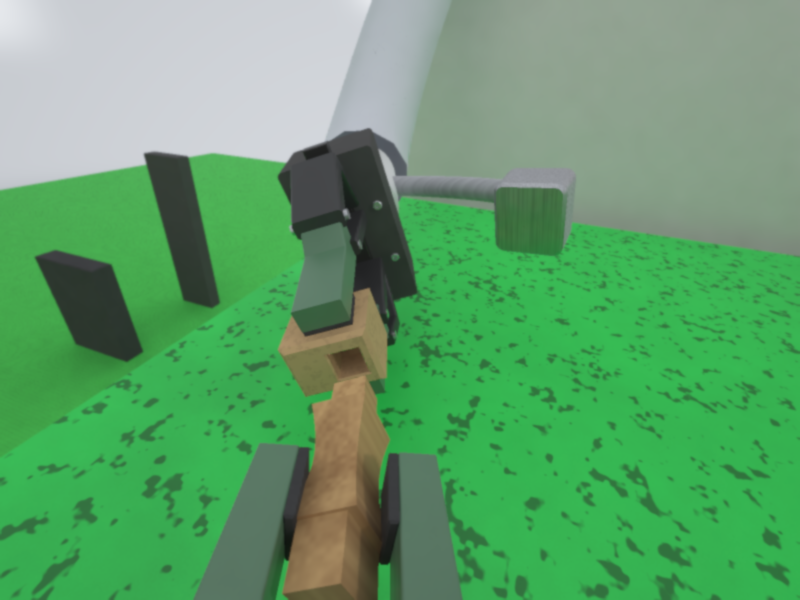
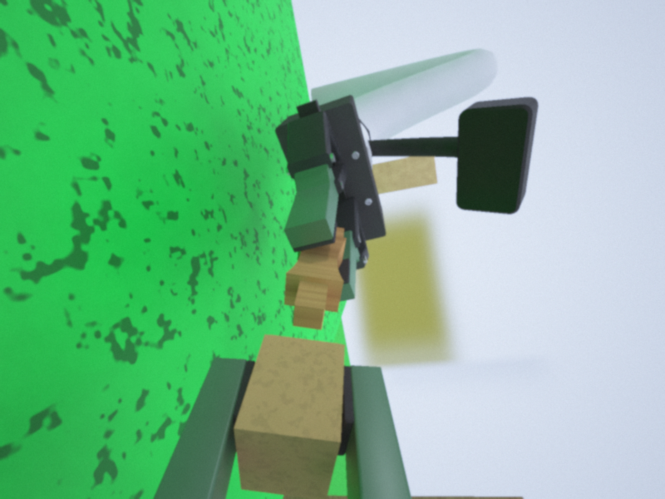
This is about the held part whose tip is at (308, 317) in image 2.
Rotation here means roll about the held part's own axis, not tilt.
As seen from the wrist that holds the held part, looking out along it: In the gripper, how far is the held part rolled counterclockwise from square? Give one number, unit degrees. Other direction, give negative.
+25

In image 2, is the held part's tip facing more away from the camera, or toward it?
Toward

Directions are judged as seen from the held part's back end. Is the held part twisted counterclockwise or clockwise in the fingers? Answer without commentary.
Counterclockwise
